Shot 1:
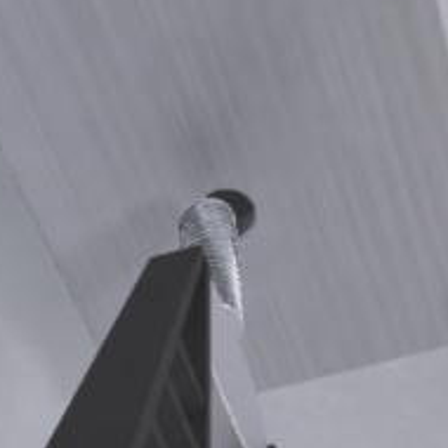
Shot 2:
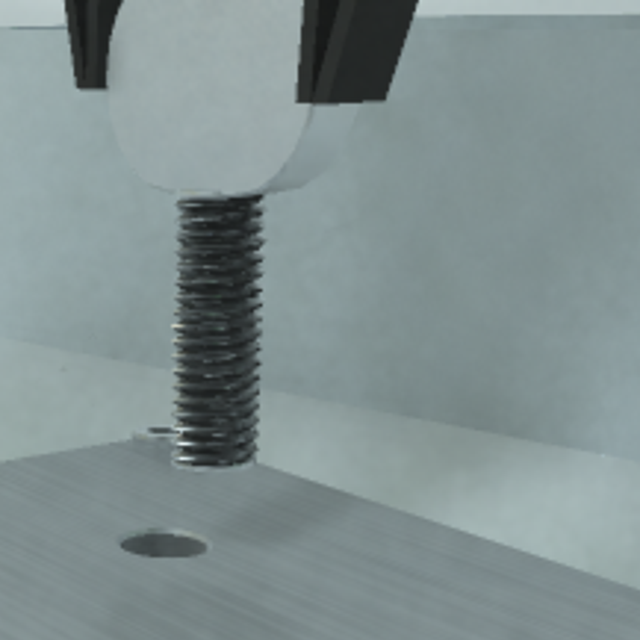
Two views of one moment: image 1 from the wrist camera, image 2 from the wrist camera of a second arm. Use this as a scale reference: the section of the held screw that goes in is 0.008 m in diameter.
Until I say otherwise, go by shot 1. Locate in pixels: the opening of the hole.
(226, 215)
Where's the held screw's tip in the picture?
(207, 220)
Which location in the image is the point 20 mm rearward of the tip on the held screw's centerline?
(210, 308)
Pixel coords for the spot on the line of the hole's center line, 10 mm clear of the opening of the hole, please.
(225, 253)
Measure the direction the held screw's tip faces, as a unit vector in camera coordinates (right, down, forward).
[-0.01, -0.58, 0.81]
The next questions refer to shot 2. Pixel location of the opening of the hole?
(164, 542)
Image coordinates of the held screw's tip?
(213, 463)
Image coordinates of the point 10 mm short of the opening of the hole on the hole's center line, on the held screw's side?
(171, 439)
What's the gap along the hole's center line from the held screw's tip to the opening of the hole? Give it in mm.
9 mm
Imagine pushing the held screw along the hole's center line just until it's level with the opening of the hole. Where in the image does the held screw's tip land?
(206, 555)
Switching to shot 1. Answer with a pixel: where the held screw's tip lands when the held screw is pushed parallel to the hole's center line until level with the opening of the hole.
(208, 189)
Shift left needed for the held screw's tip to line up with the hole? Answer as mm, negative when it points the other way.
-3
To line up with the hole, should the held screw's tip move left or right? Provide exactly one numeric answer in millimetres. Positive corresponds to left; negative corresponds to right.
-3
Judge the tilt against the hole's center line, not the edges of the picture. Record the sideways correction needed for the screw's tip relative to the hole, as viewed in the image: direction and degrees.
Right, 2°
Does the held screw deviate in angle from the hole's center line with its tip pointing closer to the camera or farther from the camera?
closer
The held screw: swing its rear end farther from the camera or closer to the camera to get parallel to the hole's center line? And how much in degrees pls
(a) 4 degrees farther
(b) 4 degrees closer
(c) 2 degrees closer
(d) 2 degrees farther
c
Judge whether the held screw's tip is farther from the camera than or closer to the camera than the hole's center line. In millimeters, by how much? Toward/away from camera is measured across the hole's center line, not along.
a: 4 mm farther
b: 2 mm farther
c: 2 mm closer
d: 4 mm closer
d
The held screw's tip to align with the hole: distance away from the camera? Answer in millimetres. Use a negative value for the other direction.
+4
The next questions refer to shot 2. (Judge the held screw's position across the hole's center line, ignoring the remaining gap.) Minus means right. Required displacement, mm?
4 mm
